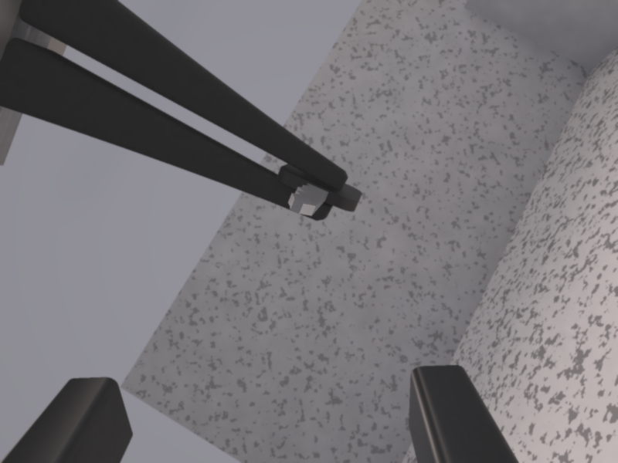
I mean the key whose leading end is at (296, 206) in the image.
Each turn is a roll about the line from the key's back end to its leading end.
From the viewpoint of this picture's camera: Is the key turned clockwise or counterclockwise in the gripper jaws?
counterclockwise
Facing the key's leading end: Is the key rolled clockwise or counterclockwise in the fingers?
counterclockwise
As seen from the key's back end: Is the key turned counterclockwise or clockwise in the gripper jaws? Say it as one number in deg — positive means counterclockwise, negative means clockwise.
-4.6
